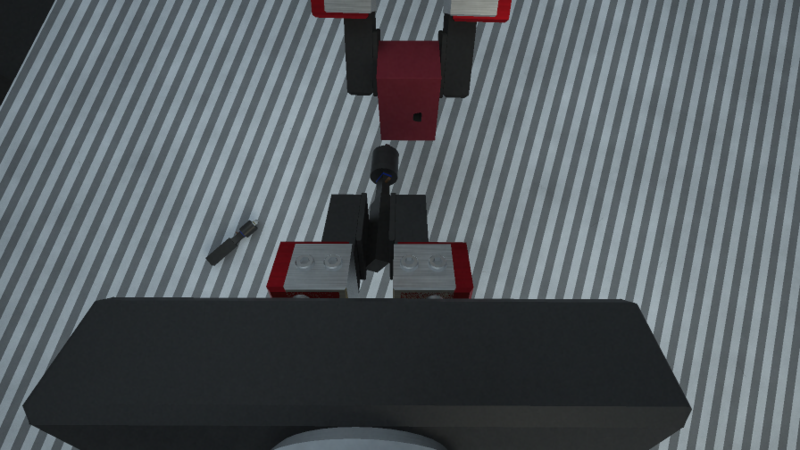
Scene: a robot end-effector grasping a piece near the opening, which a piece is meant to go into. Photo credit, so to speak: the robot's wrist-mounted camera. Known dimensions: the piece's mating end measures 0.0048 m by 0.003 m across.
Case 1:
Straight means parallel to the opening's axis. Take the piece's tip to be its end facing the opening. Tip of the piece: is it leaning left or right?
Right.

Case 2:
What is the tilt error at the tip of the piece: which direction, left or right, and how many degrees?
Right, 2°

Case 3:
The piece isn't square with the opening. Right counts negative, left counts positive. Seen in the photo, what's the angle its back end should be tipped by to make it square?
-2°

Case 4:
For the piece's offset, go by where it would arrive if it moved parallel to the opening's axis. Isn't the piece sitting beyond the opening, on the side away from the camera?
Yes

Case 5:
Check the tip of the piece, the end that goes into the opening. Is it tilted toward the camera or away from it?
Away from it

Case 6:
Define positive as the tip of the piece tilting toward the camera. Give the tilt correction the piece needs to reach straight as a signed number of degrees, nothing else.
2

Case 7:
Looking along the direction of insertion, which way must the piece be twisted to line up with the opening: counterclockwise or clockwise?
counterclockwise

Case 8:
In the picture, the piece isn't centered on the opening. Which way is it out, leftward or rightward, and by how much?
Leftward, 13.2 mm

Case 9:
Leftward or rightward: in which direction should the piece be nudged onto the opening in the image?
Rightward
